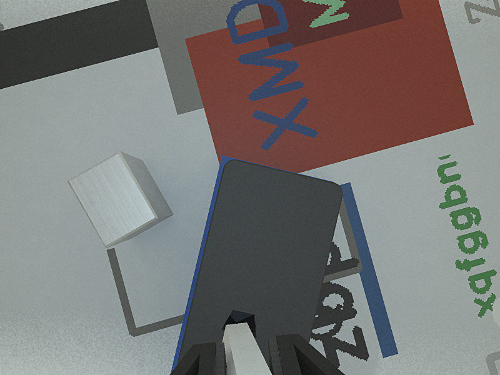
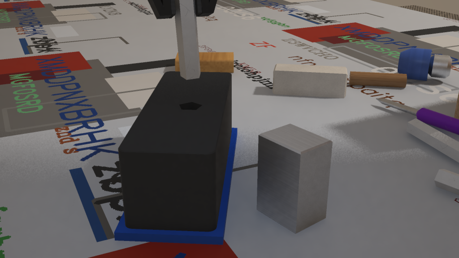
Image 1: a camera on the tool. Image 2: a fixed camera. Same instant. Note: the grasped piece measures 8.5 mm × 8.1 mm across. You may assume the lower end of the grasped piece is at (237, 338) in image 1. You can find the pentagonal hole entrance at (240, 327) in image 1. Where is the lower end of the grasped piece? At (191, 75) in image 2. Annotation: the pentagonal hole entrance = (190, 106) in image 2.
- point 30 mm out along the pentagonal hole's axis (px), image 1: (241, 364)
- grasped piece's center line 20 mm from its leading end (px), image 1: (243, 357)
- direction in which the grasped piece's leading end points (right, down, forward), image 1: [-0.09, 0.11, 0.99]
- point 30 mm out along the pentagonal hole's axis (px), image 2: (188, 35)
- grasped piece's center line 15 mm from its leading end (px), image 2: (188, 40)
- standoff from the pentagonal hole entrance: 13.6 mm
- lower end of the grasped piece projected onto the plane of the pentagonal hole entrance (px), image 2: (192, 106)
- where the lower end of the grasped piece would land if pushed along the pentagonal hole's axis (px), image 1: (237, 324)

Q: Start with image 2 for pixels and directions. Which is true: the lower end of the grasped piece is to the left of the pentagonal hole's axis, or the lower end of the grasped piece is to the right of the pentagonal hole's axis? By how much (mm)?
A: 0.8 mm right

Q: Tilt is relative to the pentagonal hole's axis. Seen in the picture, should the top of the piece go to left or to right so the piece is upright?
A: right

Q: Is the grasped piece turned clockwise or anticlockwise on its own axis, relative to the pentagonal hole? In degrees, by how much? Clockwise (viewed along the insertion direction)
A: 19° anticlockwise

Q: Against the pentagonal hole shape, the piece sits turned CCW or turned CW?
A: CCW

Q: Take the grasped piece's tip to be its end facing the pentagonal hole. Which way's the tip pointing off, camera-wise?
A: Away from the camera.

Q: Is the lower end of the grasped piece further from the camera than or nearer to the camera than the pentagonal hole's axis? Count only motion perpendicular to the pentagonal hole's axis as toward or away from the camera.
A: nearer

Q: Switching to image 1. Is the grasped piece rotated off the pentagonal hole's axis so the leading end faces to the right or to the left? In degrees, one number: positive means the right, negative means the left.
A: -3

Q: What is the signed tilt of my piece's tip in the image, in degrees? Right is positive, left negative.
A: -3°
